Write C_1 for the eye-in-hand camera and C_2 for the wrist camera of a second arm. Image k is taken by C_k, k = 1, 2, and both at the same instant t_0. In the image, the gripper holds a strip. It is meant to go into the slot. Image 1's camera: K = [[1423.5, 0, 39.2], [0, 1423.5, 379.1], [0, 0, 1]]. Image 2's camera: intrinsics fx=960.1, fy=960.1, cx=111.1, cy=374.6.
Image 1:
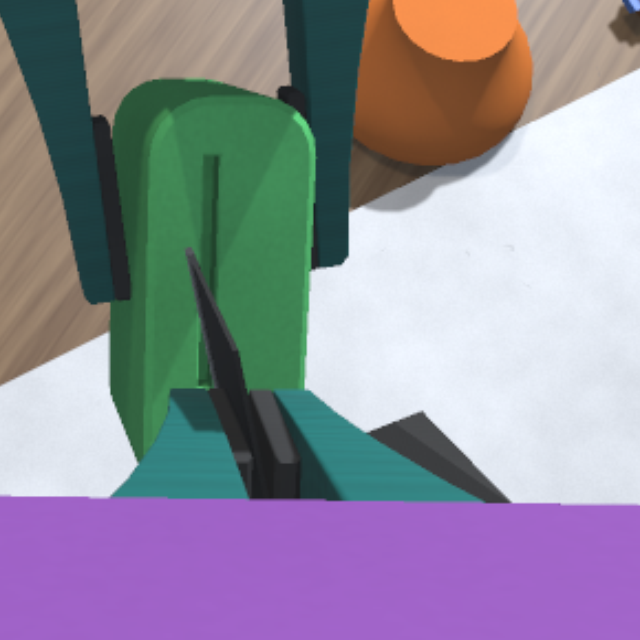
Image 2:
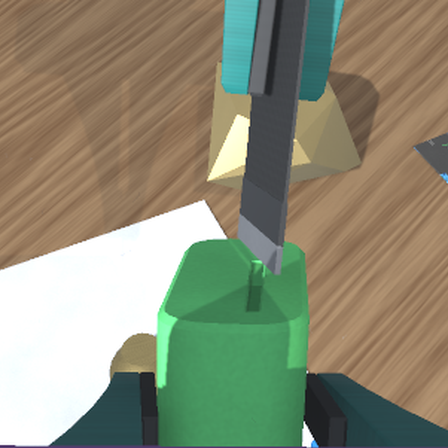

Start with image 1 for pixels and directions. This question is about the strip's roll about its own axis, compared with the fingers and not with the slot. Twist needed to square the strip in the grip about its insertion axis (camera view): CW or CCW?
CW
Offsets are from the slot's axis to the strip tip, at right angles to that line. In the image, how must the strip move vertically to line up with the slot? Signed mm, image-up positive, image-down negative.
+9.7 mm
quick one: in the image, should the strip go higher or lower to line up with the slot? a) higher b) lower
a
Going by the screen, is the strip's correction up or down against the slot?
The correction is up on the screen.
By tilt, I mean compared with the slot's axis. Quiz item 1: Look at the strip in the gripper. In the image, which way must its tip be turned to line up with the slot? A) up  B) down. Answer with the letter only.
B
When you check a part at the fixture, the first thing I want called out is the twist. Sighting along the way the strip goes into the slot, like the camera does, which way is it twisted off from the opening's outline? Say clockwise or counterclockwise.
counterclockwise
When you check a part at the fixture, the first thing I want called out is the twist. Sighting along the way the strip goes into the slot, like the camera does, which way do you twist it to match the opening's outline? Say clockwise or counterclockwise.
clockwise
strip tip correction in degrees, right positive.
-4
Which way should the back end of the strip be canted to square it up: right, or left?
It should be canted right.
